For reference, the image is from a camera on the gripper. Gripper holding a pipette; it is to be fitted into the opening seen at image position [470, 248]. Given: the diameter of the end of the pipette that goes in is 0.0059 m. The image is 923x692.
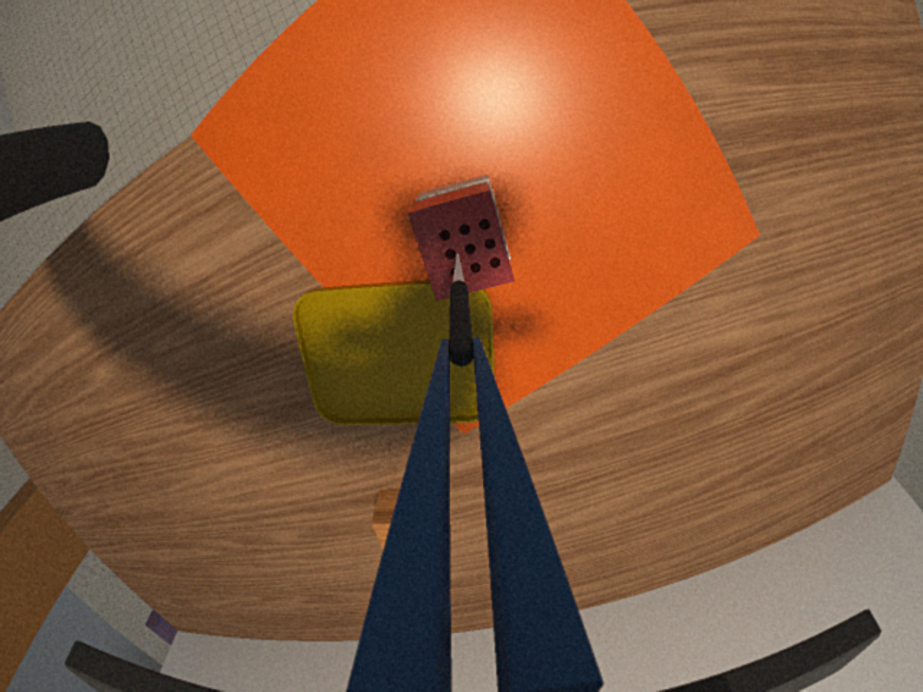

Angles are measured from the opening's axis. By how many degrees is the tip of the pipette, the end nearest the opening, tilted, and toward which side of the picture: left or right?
2° to the left
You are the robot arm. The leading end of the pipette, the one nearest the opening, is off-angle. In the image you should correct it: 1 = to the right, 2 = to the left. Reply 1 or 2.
1
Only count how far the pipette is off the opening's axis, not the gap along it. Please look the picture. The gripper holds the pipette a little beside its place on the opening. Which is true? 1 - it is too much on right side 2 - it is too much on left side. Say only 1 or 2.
2
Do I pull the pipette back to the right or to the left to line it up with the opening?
right
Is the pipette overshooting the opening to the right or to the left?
left
